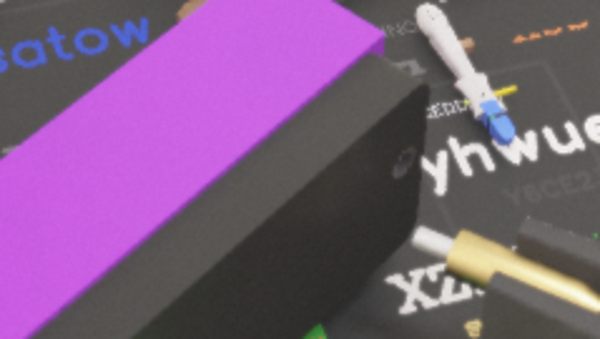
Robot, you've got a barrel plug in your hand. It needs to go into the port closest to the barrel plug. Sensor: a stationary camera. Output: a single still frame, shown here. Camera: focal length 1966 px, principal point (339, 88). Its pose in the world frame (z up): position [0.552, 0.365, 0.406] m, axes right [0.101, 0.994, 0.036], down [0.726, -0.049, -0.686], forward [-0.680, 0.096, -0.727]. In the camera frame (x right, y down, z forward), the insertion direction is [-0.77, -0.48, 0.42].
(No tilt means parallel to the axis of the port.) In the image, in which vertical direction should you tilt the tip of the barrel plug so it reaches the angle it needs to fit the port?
Up
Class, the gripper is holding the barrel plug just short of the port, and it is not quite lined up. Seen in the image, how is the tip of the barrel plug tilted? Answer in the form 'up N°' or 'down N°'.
down 10°
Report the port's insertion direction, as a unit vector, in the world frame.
[-0.71, -0.70, 0.00]
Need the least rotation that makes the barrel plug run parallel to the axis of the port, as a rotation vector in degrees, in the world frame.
[0, 0, -12]
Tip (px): (414, 235)
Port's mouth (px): (404, 162)
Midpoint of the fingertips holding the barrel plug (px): (503, 277)
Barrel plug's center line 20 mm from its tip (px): (488, 267)
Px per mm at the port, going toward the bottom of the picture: 4.1
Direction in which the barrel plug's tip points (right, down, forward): [-0.88, -0.36, 0.30]
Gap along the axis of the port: 11.2 mm
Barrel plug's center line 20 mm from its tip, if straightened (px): (479, 278)
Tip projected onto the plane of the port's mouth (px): (378, 212)
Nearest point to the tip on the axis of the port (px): (440, 185)
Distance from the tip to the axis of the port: 14.0 mm
